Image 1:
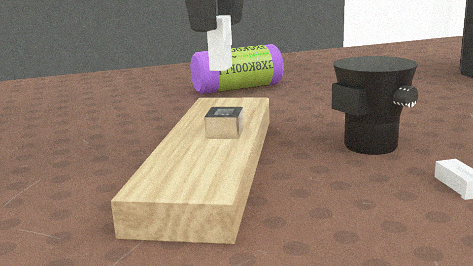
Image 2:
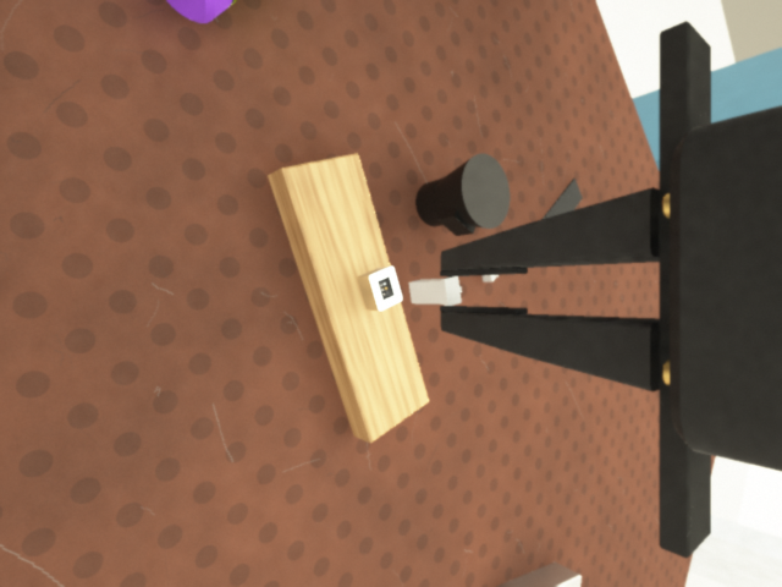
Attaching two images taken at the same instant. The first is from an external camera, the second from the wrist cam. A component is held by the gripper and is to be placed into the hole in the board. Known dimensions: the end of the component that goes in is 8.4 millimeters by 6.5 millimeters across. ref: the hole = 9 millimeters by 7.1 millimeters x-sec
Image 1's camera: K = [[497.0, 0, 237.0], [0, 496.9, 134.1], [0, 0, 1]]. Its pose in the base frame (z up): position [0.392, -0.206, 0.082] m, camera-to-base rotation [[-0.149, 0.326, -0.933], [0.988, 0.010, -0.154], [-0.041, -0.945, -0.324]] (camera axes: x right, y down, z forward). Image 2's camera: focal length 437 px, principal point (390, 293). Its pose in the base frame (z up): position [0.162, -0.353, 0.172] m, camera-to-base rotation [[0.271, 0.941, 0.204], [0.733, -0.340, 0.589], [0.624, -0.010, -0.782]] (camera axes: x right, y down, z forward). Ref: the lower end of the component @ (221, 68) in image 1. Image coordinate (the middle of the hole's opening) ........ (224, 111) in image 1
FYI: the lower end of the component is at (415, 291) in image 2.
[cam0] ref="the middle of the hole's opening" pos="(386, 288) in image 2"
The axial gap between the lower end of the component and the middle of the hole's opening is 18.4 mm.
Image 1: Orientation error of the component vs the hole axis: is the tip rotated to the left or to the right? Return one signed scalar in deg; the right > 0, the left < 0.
1
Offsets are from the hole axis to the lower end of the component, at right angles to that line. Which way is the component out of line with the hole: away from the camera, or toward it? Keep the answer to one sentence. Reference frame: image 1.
It is out of line toward the camera.
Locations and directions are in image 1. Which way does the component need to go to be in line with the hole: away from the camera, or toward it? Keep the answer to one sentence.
It needs to go away from the camera.
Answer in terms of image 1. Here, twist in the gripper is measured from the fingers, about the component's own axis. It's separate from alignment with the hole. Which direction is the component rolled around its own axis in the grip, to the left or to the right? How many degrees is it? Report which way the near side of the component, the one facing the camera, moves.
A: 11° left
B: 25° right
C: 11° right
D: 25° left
C
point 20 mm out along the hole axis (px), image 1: (221, 64)
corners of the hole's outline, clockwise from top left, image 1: (217, 108), (234, 108), (230, 115), (213, 115)
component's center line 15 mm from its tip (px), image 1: (218, 30)
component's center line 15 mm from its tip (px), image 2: (442, 291)
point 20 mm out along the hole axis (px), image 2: (417, 287)
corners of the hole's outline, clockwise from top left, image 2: (377, 281), (389, 275), (395, 295), (383, 301)
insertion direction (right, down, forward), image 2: [-0.62, 0.01, 0.78]
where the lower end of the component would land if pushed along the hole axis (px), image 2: (387, 292)
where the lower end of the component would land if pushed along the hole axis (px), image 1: (223, 113)
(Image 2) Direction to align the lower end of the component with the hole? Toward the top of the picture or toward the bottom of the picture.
up
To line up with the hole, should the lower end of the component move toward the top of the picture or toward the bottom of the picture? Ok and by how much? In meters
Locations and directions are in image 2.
0.0016 m up
